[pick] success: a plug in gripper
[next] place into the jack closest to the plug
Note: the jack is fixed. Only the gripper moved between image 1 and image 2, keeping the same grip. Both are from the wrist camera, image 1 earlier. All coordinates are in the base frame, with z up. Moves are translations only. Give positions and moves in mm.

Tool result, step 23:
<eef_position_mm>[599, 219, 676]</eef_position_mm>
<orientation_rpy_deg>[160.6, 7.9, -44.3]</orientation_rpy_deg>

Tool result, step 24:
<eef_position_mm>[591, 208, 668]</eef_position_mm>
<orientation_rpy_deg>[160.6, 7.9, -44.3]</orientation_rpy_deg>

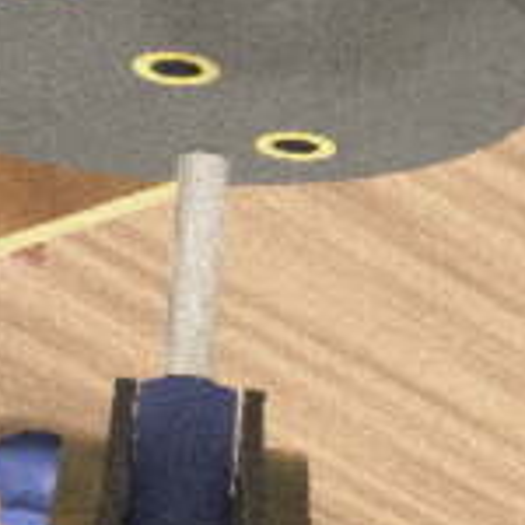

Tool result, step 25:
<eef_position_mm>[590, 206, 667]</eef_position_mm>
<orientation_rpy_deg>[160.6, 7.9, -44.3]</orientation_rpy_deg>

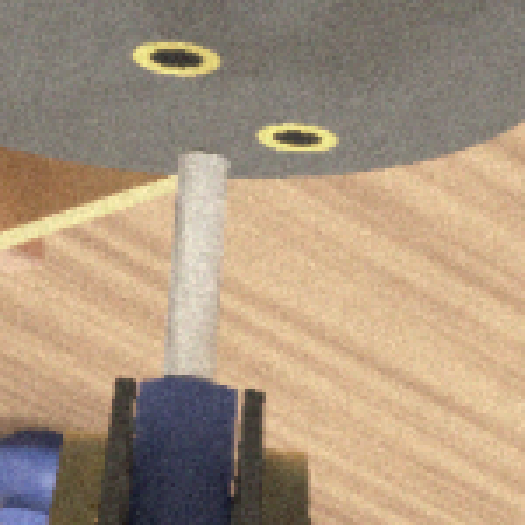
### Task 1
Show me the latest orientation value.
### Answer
[160.6, 7.9, -44.3]

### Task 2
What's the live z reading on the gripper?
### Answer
667
